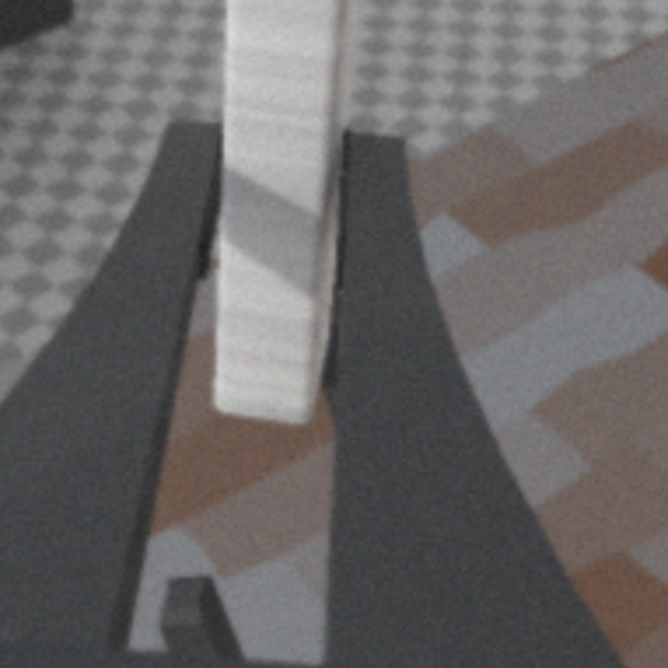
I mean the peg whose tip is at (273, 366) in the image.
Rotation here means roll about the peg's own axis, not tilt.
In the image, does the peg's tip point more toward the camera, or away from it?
away

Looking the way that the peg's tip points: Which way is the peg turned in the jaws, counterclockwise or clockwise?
clockwise
